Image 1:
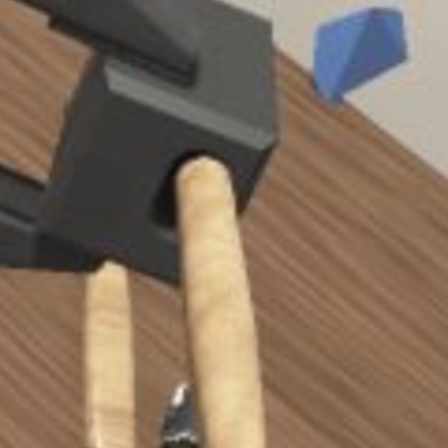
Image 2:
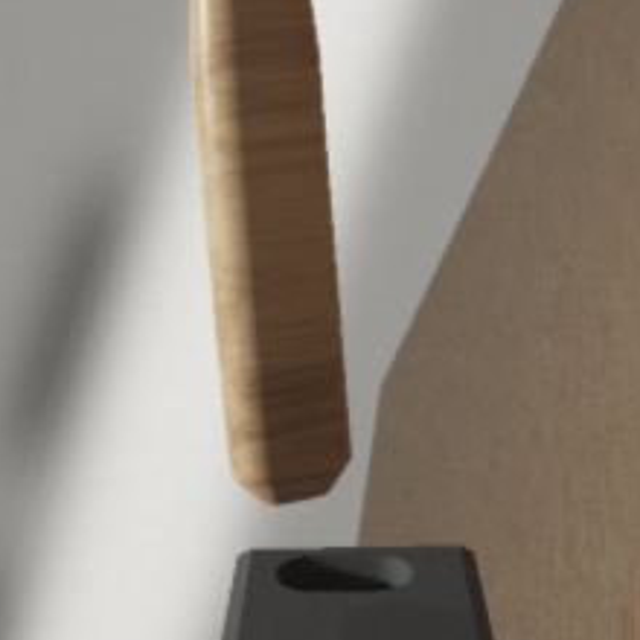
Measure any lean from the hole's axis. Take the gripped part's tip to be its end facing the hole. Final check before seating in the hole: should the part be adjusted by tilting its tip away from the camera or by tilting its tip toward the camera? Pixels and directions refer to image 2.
It should be adjusted by tilting its tip 3° away from the camera.
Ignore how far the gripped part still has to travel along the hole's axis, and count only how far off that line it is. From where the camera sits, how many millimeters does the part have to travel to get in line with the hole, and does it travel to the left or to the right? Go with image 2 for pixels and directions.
5.9 mm, to the right
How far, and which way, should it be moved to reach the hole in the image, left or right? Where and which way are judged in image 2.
5.9 mm right
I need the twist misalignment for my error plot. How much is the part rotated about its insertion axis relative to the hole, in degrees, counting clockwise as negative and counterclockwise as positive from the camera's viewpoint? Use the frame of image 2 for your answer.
24°
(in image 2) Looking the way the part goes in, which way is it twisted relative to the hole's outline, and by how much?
Counterclockwise, 24°
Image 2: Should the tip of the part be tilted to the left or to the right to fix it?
The tip should be tilted to the left.
